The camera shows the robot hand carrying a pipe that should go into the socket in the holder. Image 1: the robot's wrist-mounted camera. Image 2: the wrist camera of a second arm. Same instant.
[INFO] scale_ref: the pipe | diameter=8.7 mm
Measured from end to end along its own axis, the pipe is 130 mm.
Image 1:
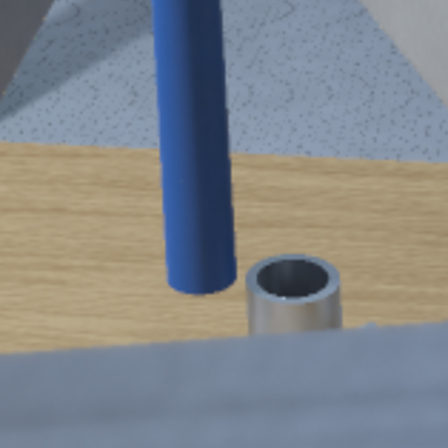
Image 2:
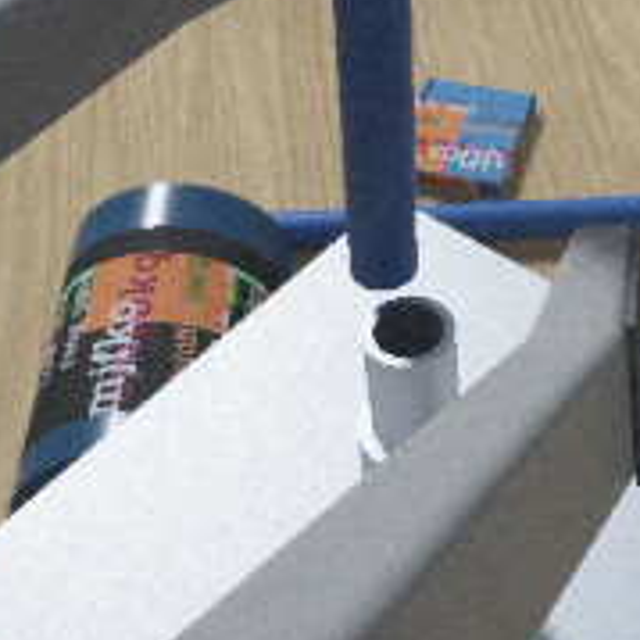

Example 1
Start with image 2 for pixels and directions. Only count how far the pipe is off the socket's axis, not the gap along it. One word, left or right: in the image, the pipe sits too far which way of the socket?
left
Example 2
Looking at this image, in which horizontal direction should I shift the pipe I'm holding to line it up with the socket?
To the right.
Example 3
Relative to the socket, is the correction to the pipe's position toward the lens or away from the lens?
Toward the lens
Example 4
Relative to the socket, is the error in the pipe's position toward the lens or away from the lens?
Away from the lens
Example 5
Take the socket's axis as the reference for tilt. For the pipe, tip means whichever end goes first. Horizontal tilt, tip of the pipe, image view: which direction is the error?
Left
